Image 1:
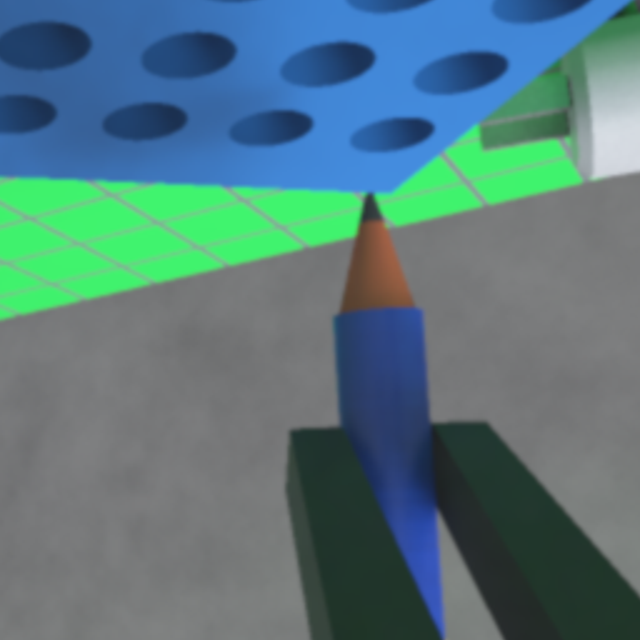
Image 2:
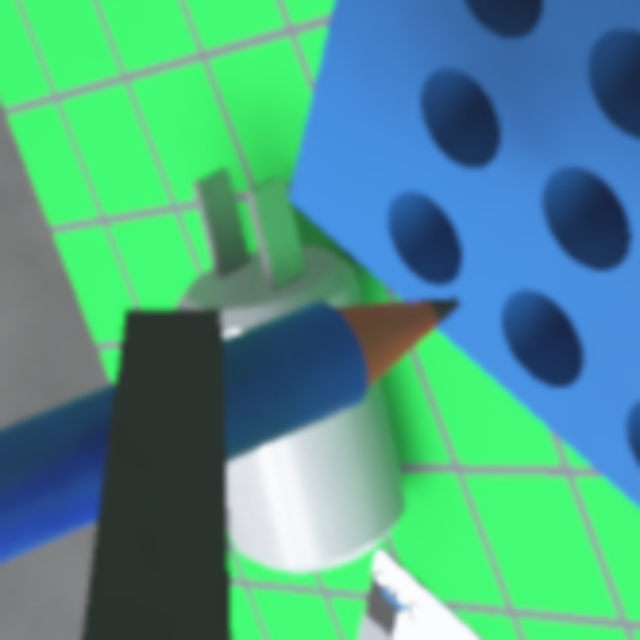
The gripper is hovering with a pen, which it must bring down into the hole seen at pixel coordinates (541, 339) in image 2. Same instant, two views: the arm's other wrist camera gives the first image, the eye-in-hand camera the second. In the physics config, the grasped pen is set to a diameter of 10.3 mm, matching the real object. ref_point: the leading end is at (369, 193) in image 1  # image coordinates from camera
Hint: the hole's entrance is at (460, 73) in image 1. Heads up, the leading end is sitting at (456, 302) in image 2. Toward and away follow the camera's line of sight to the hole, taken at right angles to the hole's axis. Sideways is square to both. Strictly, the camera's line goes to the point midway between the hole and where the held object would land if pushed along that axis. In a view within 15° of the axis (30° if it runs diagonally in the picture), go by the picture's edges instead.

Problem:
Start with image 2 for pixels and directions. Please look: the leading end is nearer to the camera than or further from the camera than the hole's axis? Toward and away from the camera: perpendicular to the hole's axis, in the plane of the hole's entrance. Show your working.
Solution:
Image 2: leading end at (456, 302), hole at (541, 339)
Image 1: leading end at (369, 193), hole at (460, 73)
Let g be the gap along the axis, d the offset away from image 2's camera, and s the offset downward in image 2
s ≈ -7.4 mm
In image 2 it looks 4.9 mm out along the axis: 0.77 g + 0.64 d + 0.01 s = 4.9
In image 1 it looks -11.6 mm across the axis (right is positive): 0.5 d + 0.86 s = -11.6
Solving: g = 15.2 mm, d = -10.5 mm
So: Nearer
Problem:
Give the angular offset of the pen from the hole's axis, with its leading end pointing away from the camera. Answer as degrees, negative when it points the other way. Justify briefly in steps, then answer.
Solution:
If it were straight, the pen would be seen about 52° from end-on
It's seen about 58° from end-on
Its rear end leans 58 - 52 = 6° further from the camera, so its leading end points nearer to the camera
So: -6
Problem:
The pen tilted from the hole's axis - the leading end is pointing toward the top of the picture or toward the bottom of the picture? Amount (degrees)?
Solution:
Down, 7°
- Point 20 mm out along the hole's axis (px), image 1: (480, 229)
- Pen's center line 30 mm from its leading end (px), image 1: (385, 448)
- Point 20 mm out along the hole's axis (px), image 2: (409, 424)
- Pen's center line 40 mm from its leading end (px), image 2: (90, 457)
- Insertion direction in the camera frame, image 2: [0.74, -0.33, 0.59]
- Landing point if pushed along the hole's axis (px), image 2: (558, 240)
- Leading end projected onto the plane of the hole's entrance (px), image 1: (356, 75)
